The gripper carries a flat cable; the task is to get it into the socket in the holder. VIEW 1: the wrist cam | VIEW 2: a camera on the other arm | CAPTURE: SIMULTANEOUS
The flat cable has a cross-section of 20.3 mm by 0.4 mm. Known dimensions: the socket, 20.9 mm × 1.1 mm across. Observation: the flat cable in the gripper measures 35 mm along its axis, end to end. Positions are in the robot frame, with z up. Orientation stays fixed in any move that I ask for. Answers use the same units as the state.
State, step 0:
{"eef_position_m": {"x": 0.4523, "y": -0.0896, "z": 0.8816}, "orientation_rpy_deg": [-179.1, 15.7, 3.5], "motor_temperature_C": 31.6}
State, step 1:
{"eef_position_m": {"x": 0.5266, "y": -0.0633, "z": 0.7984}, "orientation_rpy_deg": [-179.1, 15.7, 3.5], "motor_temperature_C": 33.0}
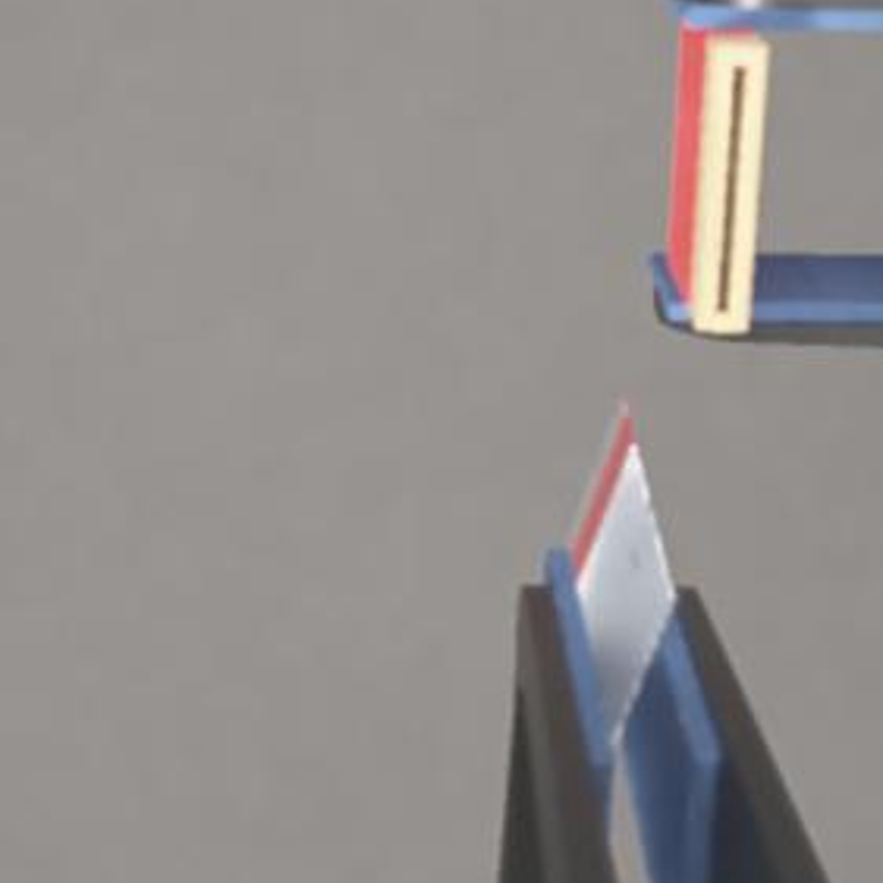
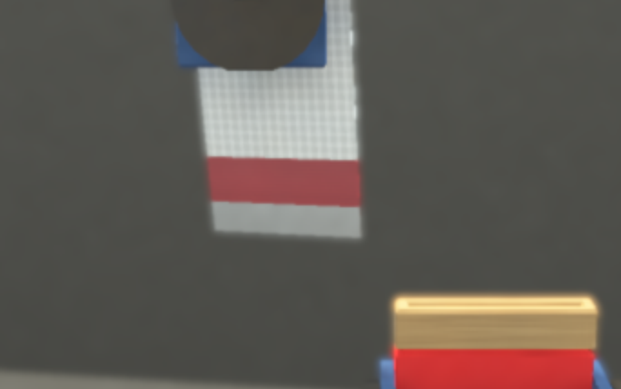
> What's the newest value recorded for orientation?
[-179.1, 15.7, 3.5]
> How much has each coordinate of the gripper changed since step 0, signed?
{"x": 0.0743, "y": 0.0263, "z": -0.0832}
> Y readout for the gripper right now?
-0.0633
